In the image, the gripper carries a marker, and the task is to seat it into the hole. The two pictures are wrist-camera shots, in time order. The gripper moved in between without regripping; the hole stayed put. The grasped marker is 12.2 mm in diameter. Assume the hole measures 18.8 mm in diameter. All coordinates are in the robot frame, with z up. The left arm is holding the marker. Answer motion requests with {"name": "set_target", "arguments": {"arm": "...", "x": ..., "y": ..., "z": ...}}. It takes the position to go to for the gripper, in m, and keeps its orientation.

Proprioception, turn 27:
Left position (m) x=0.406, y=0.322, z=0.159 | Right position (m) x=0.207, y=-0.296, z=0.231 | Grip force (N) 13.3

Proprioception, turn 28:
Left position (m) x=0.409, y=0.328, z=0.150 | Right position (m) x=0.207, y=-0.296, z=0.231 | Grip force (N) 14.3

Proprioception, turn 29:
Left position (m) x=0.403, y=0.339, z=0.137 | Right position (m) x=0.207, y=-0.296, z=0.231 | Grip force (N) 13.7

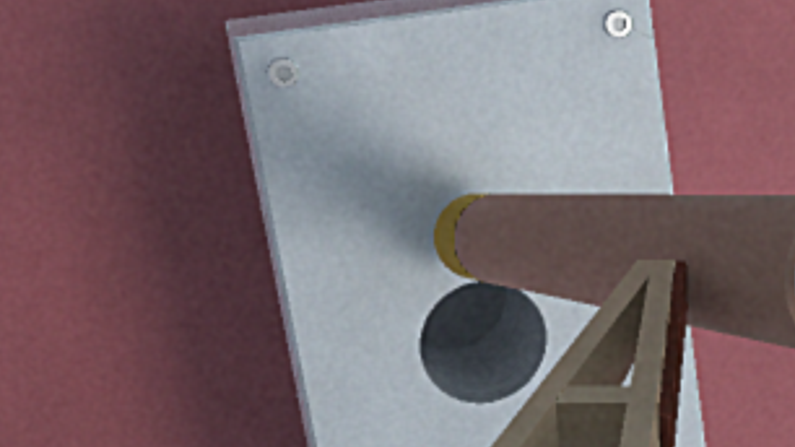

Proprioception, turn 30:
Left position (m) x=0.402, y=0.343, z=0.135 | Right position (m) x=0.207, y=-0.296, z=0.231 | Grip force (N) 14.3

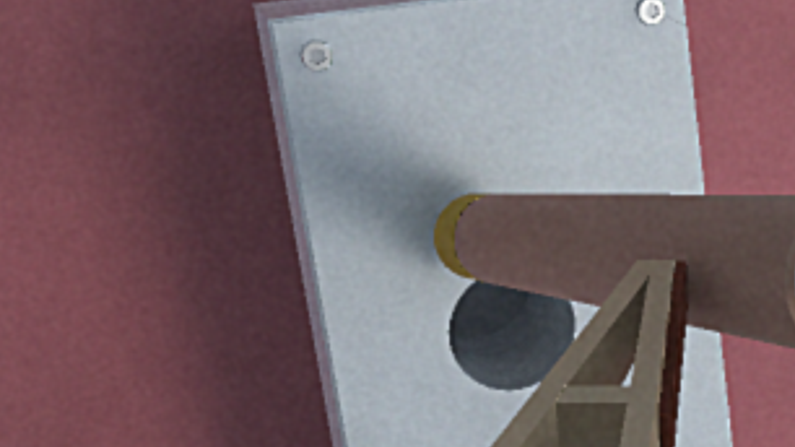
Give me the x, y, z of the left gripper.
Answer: x=0.402, y=0.343, z=0.135
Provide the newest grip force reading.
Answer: 14.3 N
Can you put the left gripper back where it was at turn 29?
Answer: {"name": "set_target", "arguments": {"arm": "left", "x": 0.403, "y": 0.339, "z": 0.137}}
